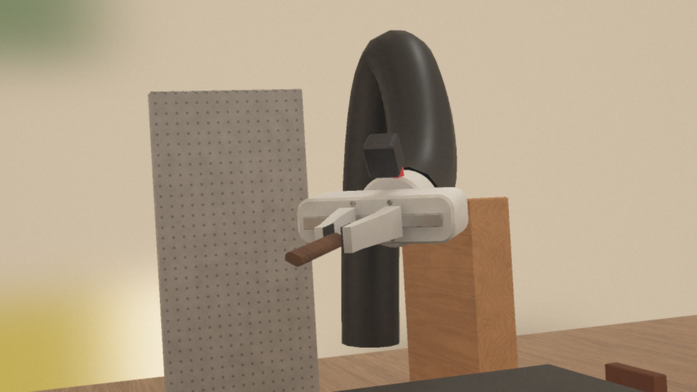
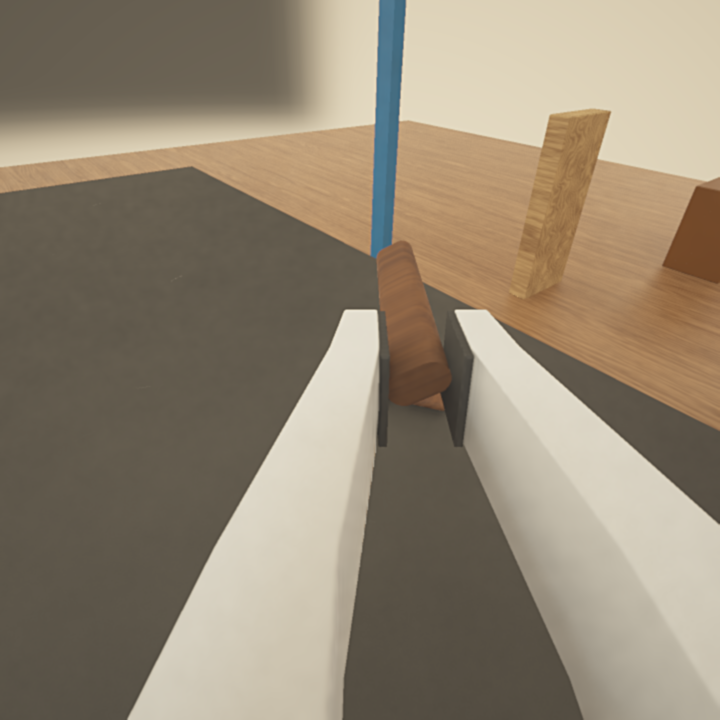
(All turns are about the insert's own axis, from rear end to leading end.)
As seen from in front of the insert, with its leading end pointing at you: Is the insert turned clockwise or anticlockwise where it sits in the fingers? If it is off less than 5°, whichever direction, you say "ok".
Clockwise
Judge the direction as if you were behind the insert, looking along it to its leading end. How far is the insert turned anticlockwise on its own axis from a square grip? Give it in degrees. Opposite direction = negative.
27.8
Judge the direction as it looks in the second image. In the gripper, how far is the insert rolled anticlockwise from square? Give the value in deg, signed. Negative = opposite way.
27.8
